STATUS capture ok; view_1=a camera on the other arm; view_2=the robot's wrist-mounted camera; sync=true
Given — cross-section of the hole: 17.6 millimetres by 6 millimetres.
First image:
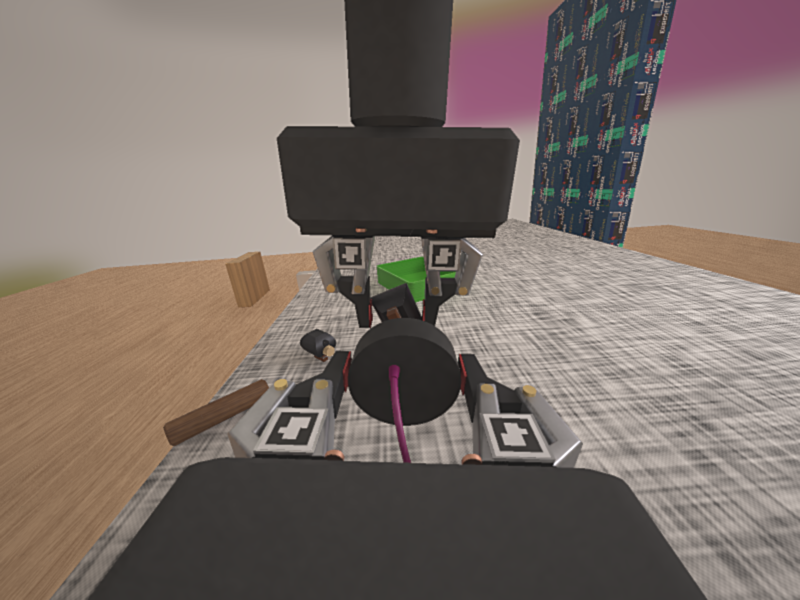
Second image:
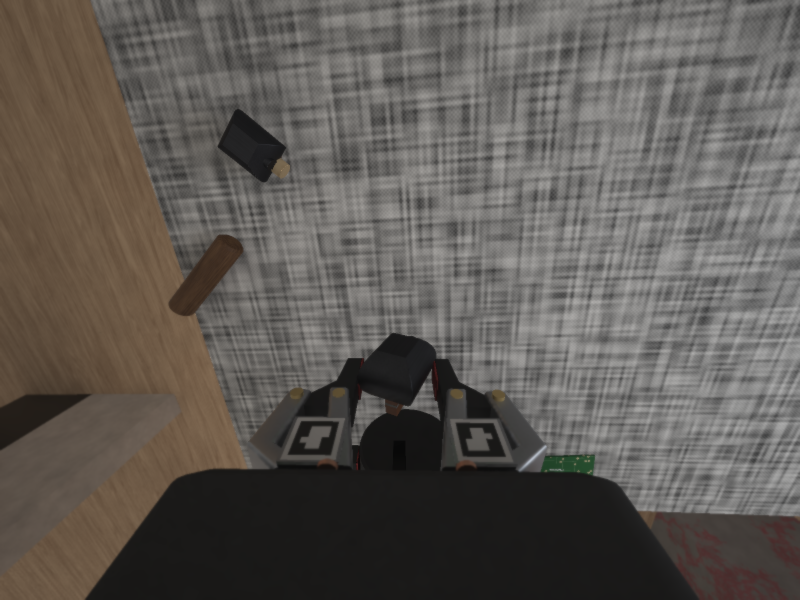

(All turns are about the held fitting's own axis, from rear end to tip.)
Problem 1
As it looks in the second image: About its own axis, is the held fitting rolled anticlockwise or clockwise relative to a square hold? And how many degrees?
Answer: 24° clockwise
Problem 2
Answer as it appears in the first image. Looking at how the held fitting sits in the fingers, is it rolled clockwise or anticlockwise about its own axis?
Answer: Anticlockwise
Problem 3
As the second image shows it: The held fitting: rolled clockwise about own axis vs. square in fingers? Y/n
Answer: Yes
